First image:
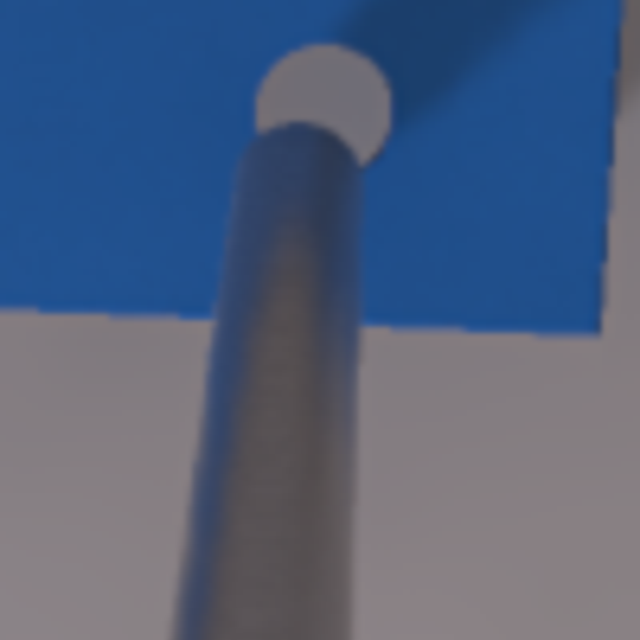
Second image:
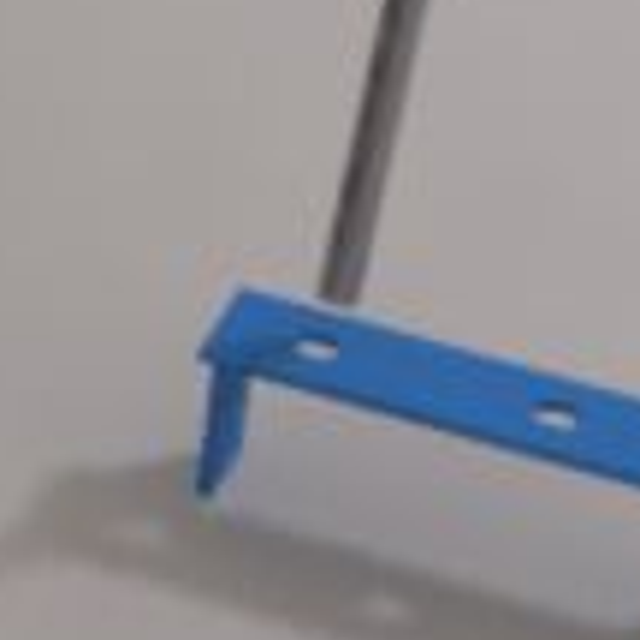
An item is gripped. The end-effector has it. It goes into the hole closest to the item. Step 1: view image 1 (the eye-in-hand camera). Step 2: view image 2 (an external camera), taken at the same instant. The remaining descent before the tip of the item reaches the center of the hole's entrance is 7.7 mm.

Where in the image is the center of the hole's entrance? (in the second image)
[317, 344]
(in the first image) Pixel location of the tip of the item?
[298, 184]
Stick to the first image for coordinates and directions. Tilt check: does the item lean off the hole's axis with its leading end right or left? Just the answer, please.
Right
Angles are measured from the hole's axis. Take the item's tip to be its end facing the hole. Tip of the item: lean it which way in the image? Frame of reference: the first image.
Left
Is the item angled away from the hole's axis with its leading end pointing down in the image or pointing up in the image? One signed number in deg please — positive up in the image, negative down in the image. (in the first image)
10
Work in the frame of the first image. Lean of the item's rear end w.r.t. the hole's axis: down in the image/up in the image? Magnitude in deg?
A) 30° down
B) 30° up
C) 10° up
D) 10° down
D
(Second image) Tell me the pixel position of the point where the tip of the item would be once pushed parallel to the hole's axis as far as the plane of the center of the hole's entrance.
[331, 338]
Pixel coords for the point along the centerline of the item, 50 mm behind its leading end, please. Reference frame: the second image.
[402, 20]
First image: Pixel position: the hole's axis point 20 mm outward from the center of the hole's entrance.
[336, 153]
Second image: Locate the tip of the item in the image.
[337, 298]
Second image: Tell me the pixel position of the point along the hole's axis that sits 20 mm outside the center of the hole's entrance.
[332, 240]
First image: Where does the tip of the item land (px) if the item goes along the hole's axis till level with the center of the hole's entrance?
[295, 168]
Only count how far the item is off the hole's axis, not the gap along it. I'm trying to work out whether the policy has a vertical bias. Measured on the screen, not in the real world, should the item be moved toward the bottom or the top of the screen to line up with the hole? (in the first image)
Top
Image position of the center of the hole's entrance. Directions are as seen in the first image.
[324, 114]
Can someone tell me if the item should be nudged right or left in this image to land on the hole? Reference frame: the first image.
It should be nudged right.
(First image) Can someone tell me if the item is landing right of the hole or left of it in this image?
It's landing left of it.
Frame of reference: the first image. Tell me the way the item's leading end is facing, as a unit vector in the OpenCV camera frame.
[0.03, -0.35, 0.94]
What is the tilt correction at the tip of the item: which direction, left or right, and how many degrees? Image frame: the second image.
Right, 4°
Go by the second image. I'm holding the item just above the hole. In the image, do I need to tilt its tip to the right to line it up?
Yes
